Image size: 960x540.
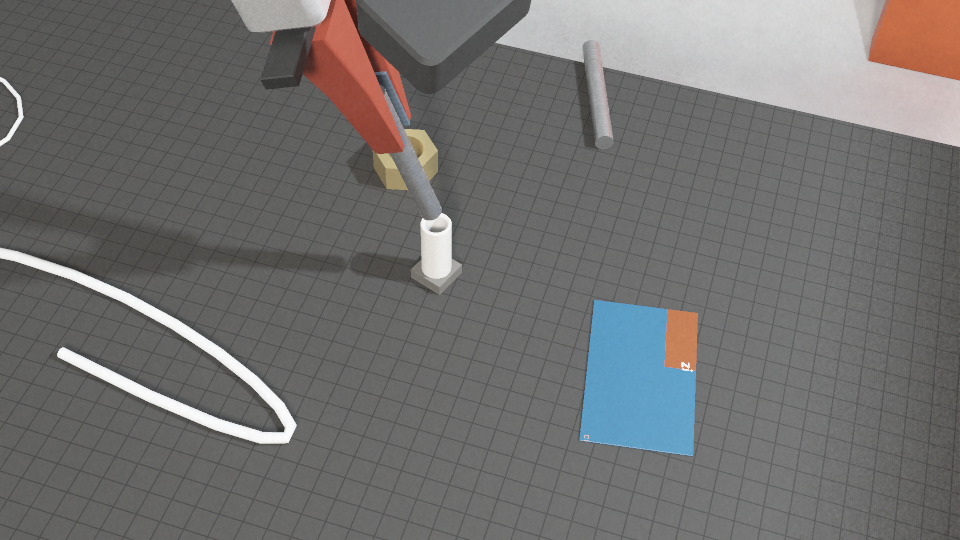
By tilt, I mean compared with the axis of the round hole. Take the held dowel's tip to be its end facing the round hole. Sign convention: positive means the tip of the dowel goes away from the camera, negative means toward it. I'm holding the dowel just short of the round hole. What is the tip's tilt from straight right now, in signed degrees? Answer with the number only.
3
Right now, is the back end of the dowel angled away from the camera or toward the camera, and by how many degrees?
Toward the camera, 3 degrees
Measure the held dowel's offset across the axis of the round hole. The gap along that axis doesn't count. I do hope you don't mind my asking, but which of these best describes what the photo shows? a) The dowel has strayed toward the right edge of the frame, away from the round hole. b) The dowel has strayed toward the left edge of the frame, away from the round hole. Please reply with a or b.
b
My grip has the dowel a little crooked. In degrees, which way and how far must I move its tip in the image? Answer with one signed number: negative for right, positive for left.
17°
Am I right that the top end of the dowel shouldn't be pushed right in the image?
No
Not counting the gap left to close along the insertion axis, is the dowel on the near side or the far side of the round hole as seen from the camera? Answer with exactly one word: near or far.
near
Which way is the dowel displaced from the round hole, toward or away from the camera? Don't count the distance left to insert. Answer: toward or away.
toward
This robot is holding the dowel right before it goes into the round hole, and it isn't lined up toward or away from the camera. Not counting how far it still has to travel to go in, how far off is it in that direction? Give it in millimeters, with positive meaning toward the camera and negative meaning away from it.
+2.5 mm
